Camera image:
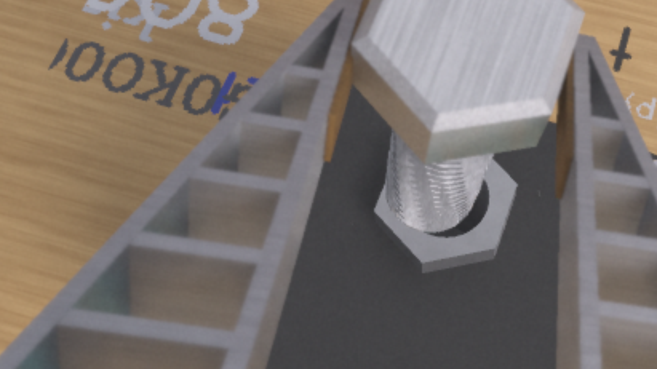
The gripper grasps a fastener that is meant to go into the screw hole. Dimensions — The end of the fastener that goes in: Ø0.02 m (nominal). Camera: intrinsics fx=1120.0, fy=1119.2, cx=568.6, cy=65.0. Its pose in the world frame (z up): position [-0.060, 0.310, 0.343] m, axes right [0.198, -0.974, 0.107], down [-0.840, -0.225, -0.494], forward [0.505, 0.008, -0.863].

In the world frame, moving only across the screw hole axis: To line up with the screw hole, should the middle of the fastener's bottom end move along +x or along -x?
+x
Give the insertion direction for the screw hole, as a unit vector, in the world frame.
[0.00, 0.00, -1.00]
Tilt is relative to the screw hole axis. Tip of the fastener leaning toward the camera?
No
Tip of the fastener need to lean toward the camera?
Yes
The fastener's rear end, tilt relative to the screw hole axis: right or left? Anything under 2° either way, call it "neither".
Right
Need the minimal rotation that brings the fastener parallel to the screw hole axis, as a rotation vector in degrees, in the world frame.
[-6, 5, 0]
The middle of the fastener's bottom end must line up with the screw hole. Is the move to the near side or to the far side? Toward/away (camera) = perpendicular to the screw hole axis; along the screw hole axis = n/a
Far side
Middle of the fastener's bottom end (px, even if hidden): (430, 190)
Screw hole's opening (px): (446, 197)
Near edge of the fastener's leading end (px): (429, 230)
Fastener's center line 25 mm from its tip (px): (440, 152)
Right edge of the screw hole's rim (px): (489, 197)
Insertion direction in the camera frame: [-0.11, 0.49, 0.86]
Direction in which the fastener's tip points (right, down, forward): [-0.19, 0.40, 0.90]
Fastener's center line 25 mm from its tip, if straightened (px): (430, 139)
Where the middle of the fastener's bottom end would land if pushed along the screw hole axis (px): (430, 245)
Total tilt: 7°
